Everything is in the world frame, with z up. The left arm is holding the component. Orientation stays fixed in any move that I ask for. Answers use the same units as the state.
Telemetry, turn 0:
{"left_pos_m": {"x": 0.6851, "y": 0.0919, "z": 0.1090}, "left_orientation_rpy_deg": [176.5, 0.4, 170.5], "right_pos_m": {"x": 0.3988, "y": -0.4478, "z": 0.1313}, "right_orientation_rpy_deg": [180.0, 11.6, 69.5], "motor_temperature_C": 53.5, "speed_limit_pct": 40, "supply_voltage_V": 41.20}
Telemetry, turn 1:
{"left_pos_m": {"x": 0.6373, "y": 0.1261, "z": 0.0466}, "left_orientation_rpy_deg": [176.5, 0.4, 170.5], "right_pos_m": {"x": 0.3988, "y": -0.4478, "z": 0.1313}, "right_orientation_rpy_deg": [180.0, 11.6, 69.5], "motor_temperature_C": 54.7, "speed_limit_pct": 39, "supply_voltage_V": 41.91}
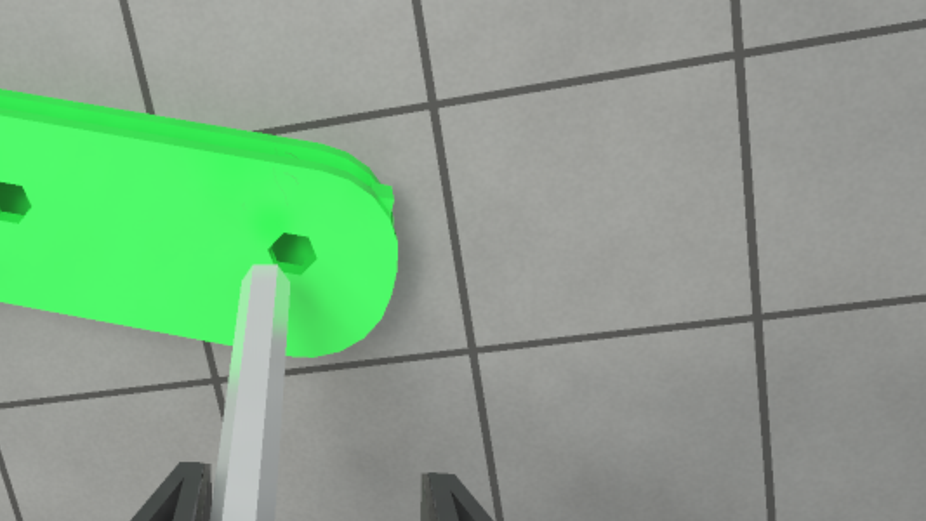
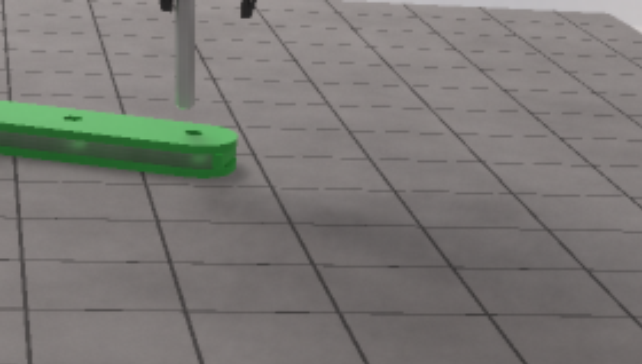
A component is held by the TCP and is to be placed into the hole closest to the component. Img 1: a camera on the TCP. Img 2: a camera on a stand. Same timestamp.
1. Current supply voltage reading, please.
41.91 V
